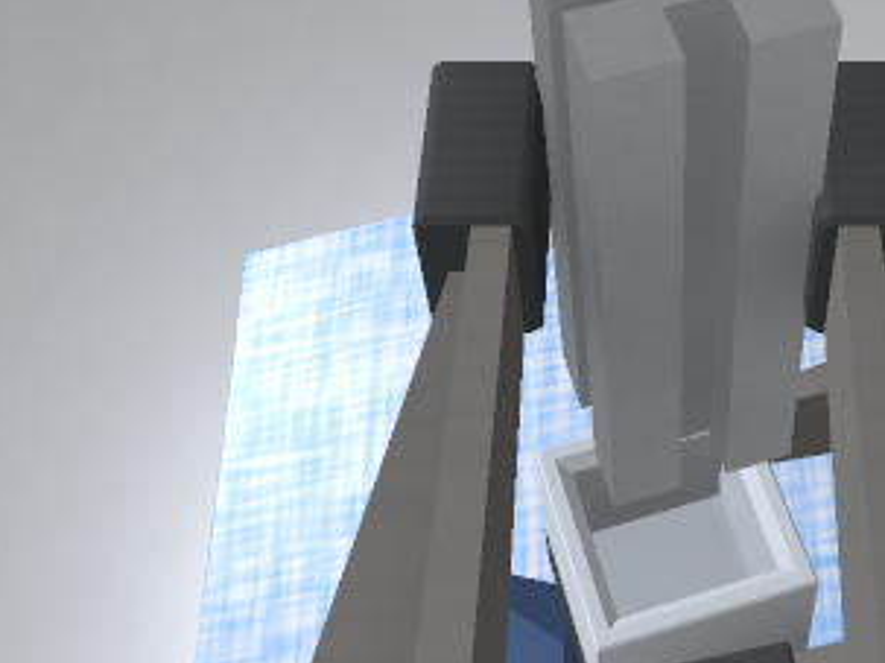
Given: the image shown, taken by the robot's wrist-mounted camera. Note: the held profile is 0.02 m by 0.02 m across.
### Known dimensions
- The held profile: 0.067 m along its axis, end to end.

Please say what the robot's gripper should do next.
It's lined up and straight, so guide it straight in.
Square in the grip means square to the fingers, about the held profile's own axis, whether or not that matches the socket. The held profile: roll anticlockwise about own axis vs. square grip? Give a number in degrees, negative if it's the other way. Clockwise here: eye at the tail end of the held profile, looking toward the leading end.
18
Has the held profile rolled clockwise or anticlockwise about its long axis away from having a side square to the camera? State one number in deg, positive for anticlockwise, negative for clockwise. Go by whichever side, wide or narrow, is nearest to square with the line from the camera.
19
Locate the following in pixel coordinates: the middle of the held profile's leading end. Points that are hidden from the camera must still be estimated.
(673, 403)
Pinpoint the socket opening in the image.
(673, 513)
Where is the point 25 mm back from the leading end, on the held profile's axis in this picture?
(674, 274)
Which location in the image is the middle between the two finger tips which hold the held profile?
(674, 121)
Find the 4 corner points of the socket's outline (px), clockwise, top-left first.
(571, 466), (723, 422), (779, 562), (618, 613)
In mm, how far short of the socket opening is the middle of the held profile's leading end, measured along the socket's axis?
27 mm
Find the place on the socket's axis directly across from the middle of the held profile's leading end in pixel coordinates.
(673, 403)
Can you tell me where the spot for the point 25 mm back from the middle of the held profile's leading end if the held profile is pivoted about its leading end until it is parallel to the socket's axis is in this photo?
(674, 274)
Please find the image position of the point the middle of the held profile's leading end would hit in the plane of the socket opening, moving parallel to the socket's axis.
(673, 514)
